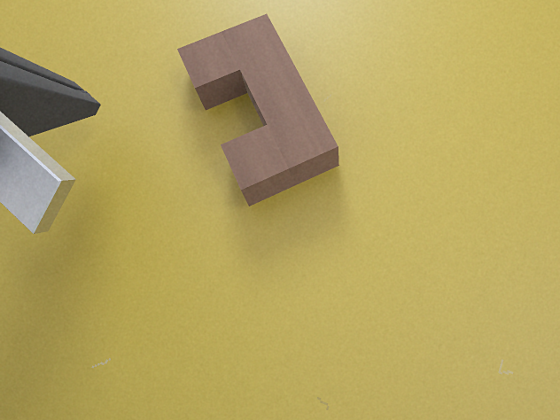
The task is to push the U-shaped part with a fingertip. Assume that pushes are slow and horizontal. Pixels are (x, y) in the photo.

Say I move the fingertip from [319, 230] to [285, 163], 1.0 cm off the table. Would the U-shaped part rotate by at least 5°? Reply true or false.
false
